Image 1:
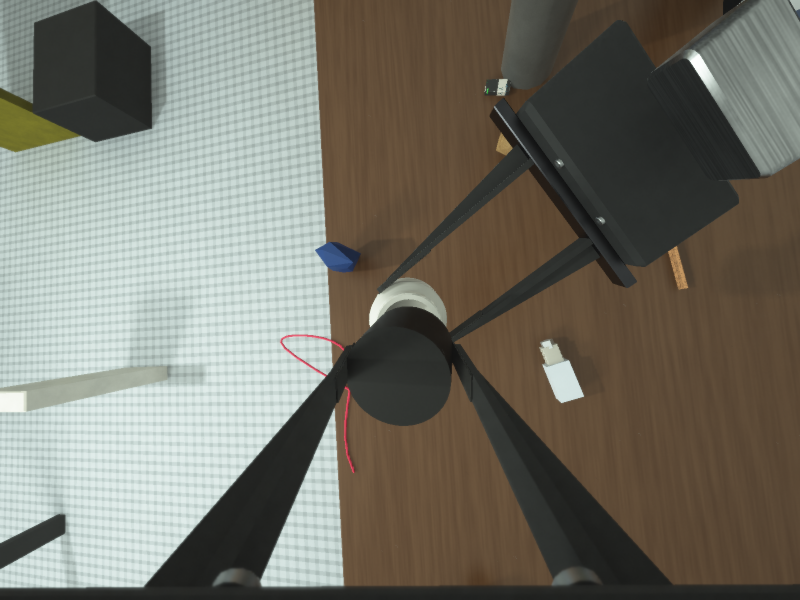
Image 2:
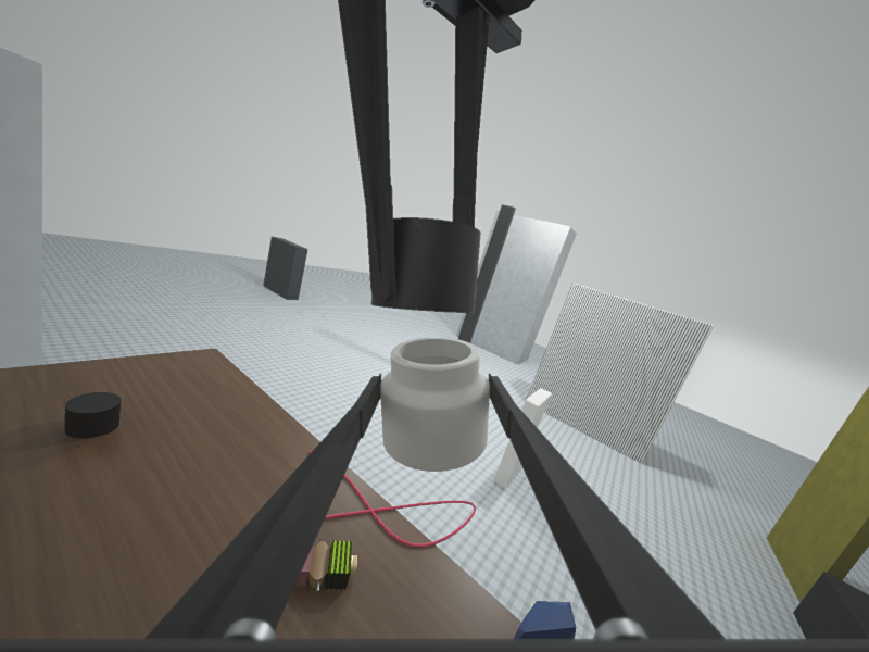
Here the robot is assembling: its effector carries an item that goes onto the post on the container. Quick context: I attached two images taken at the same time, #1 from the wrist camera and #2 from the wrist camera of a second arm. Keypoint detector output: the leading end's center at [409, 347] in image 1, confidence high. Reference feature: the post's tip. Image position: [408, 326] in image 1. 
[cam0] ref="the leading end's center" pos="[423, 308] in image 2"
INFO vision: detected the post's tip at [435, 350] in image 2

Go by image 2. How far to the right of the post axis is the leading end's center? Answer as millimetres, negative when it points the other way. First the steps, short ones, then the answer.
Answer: Leading end at [423, 308], post at [435, 350]
Gap along the axis ≈ 17.0 mm
Pushed straight on, it lands at [423, 347]
Its miss has a component of 11.6 px to the left
Scale that way ≈ 2.37 px/mm
Offset = 11.6 / 2.37 = 4.9 mm
=> -4.9

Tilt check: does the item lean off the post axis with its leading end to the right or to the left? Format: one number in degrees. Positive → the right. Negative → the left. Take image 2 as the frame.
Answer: -4

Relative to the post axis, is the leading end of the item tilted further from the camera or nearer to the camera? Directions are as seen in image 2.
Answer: nearer

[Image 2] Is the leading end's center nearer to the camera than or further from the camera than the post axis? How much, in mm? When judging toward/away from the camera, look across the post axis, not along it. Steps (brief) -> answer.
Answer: Image 2: leading end at [423, 308], post at [435, 350]
Image 1: leading end at [409, 347], post at [408, 326]
Let g be the gap along the axis, d the offset away from image 2's camera, and s the offset to the right in image 2
s ≈ -4.9 mm
In image 2 it looks 17.3 mm out along the axis: 0.94 g + 0.35 d + 0.01 s = 17.3
In image 1 it looks -0.4 mm across the axis (right is positive): -0.8 d - 0.59 s = -0.4
Solving: g = 16.9 mm, d = 4.1 mm
=> 4.1 mm further
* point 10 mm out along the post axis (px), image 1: [409, 331]
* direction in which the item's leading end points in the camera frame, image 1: [0.19, -0.22, 0.96]
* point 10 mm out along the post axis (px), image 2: [435, 327]
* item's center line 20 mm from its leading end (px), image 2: [426, 259]
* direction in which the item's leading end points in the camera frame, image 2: [-0.07, 0.99, 0.08]
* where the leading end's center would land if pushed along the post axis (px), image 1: [408, 337]
